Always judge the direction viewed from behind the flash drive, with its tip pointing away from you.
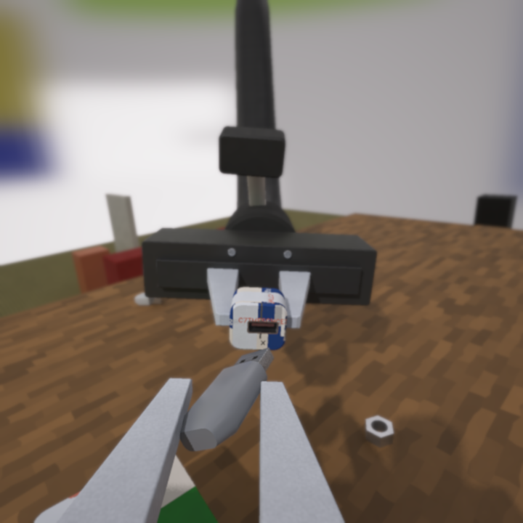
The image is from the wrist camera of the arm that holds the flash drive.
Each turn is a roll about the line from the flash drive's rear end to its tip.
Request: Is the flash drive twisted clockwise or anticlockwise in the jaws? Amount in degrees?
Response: 30° anticlockwise
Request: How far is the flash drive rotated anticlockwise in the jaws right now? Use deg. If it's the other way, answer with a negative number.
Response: +30
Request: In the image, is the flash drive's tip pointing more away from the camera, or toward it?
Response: Away
